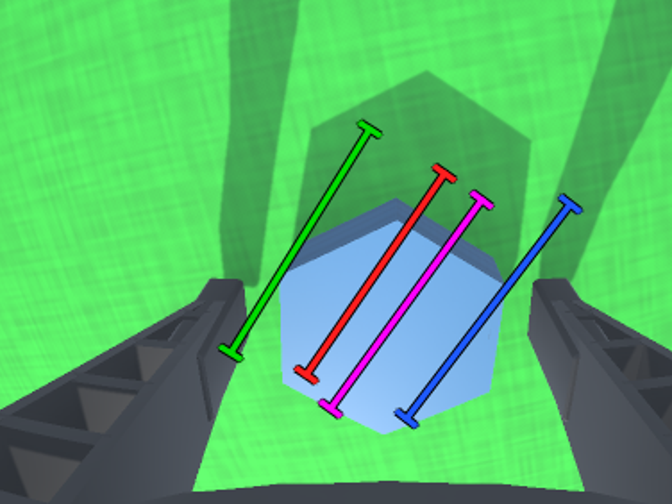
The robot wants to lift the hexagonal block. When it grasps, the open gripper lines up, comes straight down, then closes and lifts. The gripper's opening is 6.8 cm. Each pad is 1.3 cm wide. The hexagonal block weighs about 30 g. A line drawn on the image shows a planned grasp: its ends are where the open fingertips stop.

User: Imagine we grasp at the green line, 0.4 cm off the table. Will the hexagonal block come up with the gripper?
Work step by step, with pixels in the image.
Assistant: Open fingertips: (230, 353) and (369, 129)
Way in: clear.
The fingers overlap it by 1.2 cm from their tips.
They meet a corner or a slope.
That's too steep for friction to hold.
Answer: No
